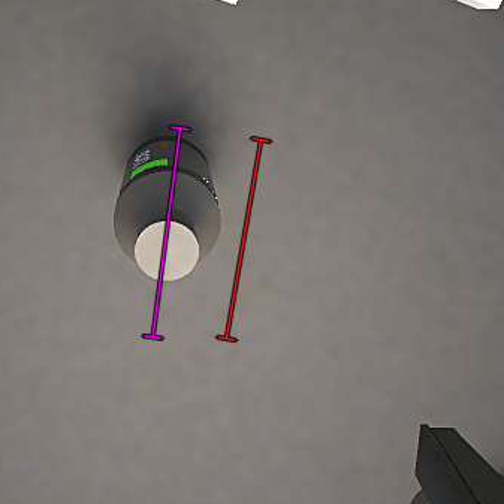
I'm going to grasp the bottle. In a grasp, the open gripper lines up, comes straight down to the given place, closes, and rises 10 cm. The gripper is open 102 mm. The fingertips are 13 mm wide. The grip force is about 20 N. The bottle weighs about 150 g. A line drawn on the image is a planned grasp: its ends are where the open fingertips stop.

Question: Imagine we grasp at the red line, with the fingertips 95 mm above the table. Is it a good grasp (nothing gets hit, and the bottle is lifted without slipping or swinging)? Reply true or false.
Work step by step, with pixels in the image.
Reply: Open fingertips: [226, 338] and [261, 139]
Way in: clear.
Between the pads: nothing. They close 14 mm to the side of it.
Answer: false
